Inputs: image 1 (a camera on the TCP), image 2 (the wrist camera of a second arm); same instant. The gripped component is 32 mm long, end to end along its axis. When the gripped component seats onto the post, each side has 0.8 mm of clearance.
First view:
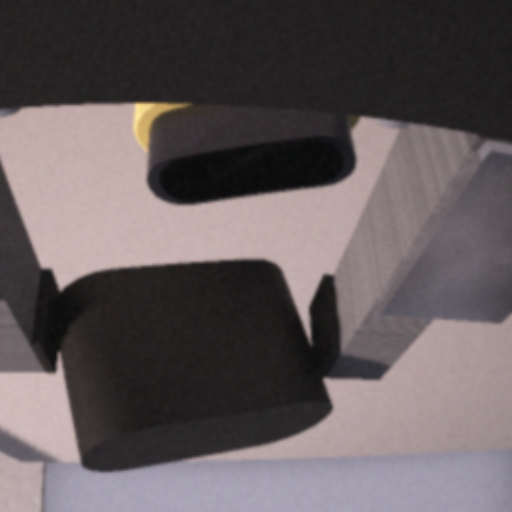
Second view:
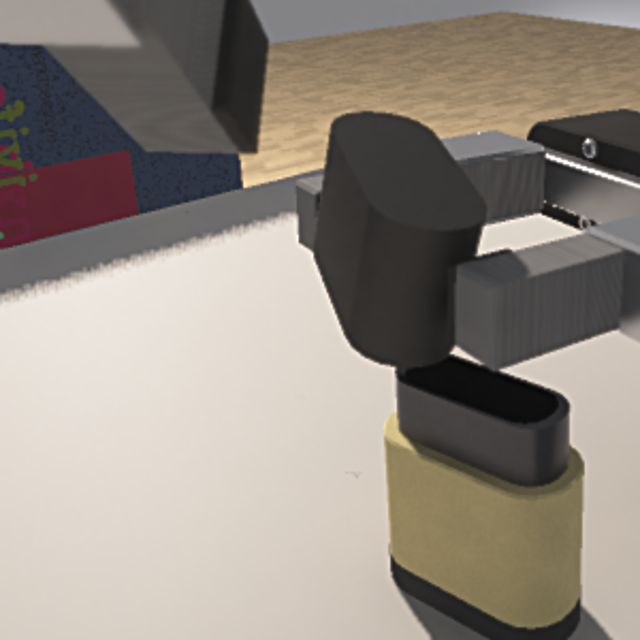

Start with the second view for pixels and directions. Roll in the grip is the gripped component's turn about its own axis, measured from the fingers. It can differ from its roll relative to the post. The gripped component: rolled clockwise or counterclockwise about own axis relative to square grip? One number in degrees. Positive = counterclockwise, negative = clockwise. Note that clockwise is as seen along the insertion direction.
-12
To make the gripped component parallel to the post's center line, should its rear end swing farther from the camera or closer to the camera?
farther
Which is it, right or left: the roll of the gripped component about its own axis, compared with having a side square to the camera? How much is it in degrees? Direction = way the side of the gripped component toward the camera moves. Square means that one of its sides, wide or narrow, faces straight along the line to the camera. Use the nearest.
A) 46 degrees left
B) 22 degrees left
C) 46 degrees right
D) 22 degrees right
D
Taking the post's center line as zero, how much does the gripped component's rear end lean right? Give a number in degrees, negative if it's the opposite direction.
12
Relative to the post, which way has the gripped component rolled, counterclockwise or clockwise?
clockwise
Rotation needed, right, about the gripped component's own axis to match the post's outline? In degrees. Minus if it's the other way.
31
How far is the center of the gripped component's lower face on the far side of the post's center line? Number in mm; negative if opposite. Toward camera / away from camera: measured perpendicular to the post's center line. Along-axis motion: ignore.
6
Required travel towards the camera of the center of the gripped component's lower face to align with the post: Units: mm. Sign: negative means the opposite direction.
6
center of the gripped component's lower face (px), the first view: x=171, y=295
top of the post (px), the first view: x=250, y=172
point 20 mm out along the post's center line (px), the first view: x=255, y=254
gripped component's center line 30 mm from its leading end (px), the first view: x=209, y=427
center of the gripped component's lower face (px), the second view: x=381, y=293
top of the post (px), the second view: x=479, y=387
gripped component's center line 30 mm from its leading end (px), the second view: x=403, y=174
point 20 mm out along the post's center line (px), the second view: x=478, y=306
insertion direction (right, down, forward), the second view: [0.01, 0.94, 0.33]
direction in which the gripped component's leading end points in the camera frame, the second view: [-0.21, 0.86, 0.46]
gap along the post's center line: 22 mm
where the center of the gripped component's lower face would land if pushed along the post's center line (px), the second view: x=385, y=379
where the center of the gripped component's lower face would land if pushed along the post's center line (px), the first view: x=173, y=210
